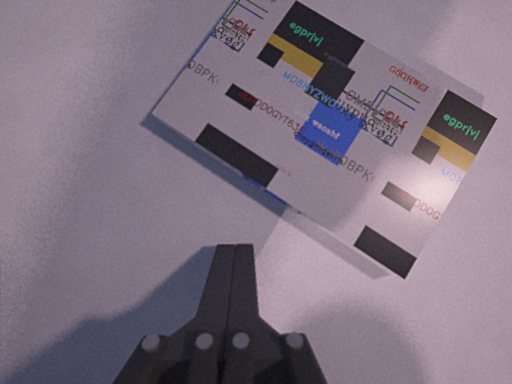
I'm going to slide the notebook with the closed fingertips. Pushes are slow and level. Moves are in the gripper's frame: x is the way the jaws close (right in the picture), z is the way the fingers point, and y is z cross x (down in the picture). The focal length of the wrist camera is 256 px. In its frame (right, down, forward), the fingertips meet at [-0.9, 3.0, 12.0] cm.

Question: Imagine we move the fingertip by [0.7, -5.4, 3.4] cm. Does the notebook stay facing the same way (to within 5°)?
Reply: No.

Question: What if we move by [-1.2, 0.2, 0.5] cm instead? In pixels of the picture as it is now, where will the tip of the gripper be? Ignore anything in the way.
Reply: [212, 253]

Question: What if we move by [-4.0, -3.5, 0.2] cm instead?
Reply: [135, 188]

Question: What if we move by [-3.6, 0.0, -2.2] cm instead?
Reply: [142, 293]
